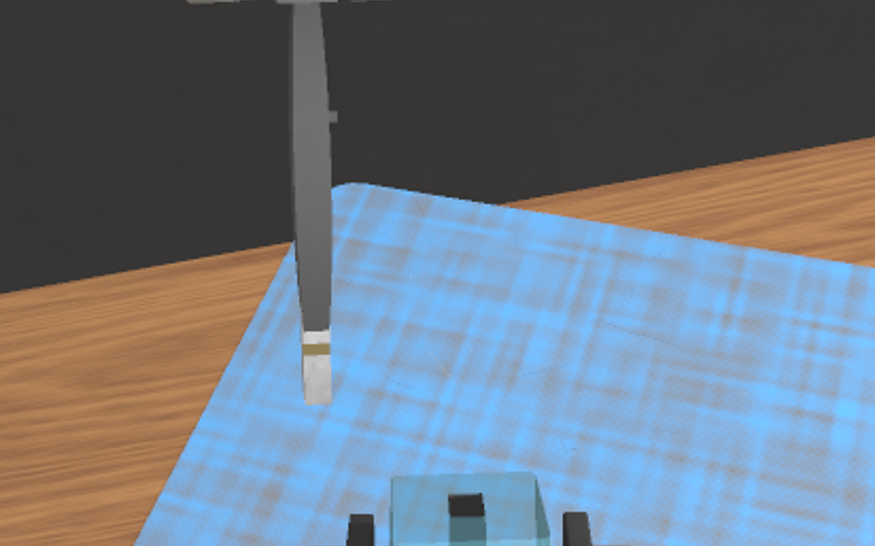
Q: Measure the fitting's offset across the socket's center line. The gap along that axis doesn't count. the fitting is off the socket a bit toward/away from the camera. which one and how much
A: away, 3.4 mm
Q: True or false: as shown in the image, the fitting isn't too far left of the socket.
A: False
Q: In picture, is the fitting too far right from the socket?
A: No
